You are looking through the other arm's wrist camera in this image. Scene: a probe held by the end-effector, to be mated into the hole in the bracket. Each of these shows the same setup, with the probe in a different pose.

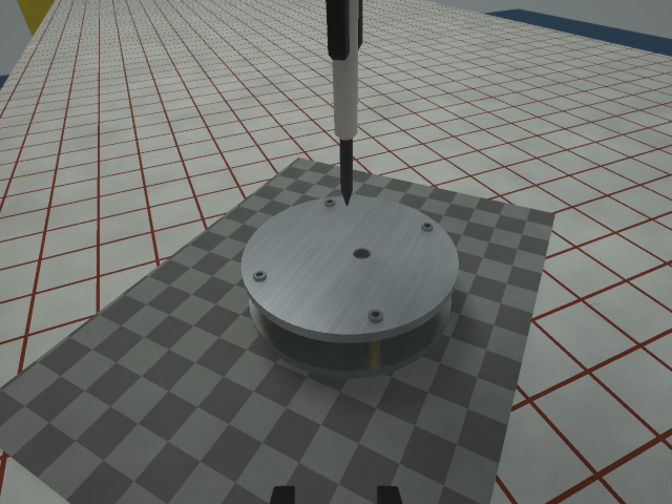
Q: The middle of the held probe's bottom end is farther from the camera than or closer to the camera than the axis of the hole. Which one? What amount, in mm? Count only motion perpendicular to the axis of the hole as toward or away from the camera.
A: 9.2 mm farther

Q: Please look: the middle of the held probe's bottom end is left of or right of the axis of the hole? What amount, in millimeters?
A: 7.3 mm left

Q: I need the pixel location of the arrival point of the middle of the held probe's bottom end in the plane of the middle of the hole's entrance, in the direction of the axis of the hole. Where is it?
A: [347, 242]

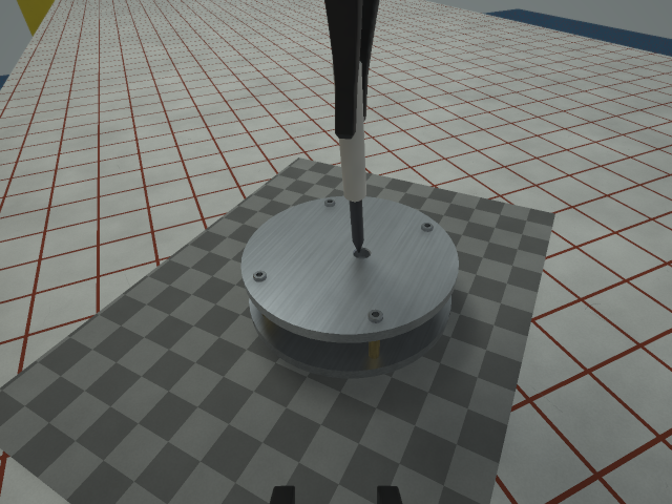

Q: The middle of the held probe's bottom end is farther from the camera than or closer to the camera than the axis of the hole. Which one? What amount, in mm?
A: 0.3 mm farther

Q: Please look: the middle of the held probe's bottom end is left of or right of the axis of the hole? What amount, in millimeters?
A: 1.5 mm left

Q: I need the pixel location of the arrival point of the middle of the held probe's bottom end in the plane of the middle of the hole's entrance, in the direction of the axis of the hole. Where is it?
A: [358, 252]

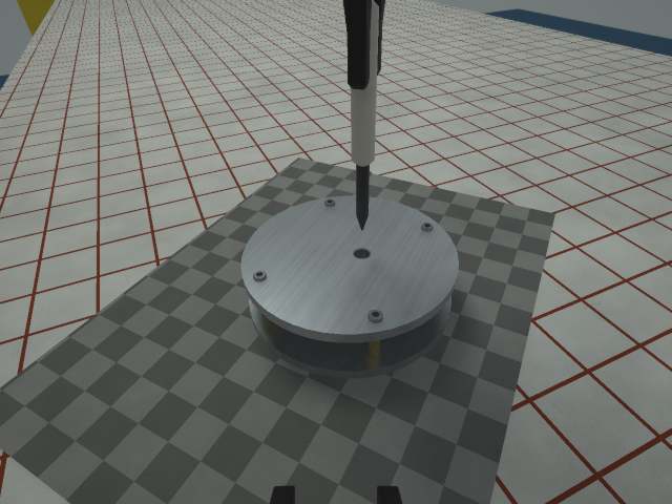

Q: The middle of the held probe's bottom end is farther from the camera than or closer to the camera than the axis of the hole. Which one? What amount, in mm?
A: 0.0 mm

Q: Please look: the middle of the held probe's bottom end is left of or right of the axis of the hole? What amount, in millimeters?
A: 0.0 mm

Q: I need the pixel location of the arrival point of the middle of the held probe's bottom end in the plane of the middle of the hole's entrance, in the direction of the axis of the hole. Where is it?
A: [361, 253]

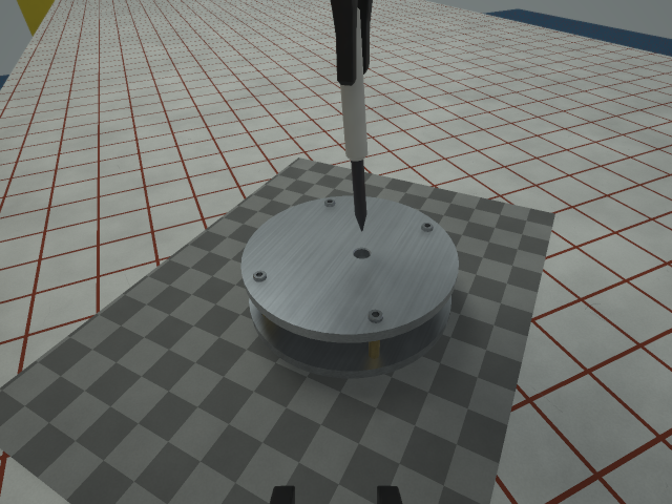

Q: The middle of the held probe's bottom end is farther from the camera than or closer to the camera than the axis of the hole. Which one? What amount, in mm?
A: 2.2 mm farther

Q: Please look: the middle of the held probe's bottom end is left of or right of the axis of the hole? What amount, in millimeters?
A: 0.1 mm left

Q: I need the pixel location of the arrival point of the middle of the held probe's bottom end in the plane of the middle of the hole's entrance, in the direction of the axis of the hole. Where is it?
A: [361, 250]

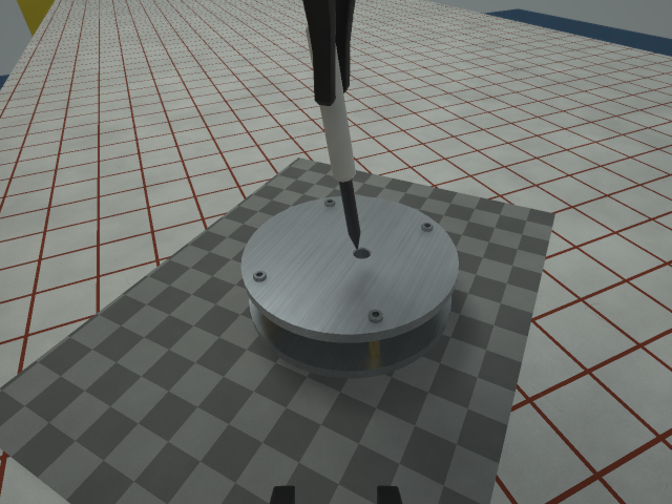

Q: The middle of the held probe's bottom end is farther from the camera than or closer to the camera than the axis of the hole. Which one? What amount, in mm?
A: 9.1 mm closer

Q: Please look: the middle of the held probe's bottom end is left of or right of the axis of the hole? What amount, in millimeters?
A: 2.3 mm left

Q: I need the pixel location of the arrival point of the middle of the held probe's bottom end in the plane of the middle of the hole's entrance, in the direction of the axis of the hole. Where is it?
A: [357, 264]

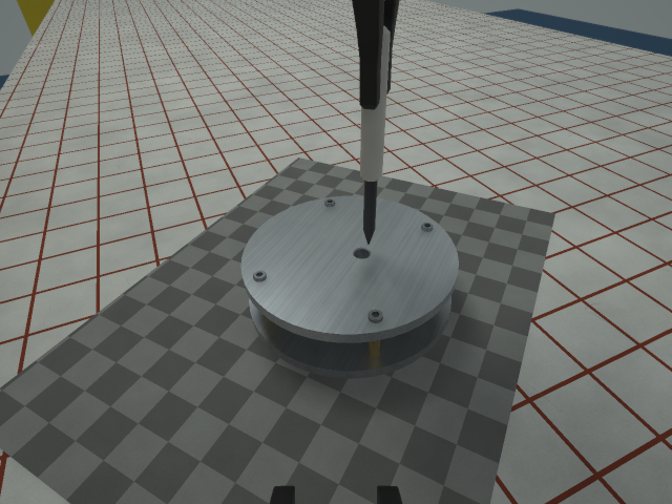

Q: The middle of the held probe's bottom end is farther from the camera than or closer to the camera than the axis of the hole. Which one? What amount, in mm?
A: 0.4 mm farther

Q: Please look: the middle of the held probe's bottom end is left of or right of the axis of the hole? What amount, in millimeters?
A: 3.2 mm right

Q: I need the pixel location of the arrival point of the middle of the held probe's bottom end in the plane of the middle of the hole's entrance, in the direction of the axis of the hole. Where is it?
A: [368, 252]

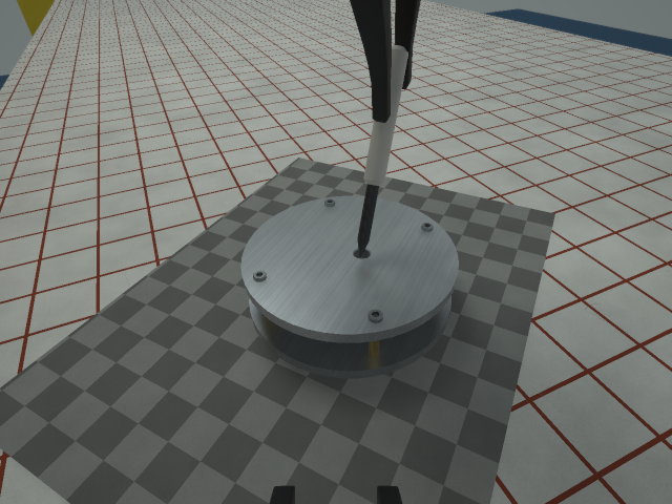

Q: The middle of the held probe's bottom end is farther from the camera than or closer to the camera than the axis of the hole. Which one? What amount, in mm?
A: 6.8 mm closer

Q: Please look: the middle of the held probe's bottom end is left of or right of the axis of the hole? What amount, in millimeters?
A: 0.9 mm left

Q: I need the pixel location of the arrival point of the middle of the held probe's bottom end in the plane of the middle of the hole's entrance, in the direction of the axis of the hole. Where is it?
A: [360, 261]

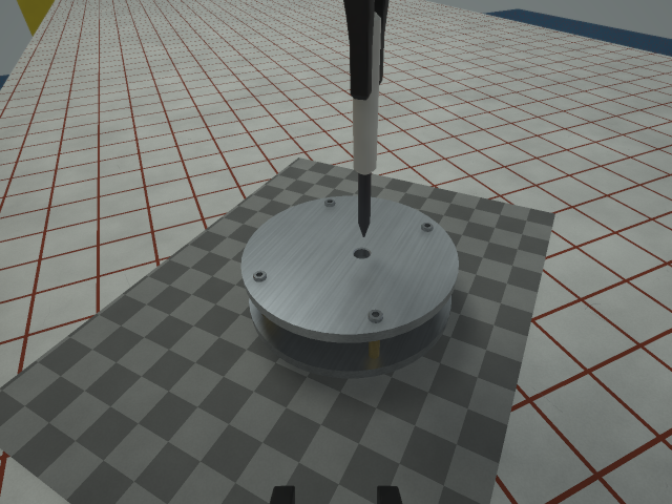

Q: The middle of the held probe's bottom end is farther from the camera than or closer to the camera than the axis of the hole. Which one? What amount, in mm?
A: 1.0 mm closer

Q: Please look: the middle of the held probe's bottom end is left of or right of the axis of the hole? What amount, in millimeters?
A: 0.9 mm right

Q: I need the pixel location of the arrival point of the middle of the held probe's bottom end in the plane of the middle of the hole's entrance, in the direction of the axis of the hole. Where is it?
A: [363, 254]
